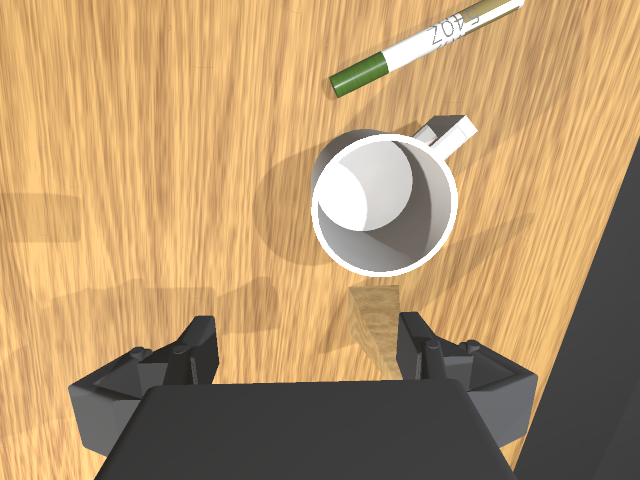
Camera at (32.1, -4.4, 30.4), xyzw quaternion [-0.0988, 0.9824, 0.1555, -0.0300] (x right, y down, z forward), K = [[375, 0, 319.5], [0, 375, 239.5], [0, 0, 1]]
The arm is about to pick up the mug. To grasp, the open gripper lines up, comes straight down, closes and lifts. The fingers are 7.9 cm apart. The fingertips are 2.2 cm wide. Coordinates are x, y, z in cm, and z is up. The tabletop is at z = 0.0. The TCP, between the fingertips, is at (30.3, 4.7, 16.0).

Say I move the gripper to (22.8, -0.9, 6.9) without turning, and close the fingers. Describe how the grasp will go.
It's held firmly, and lifts cleanly.

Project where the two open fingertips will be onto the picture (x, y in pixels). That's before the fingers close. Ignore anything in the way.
(378, 204) and (500, 202)

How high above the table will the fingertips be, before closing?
6.9 cm
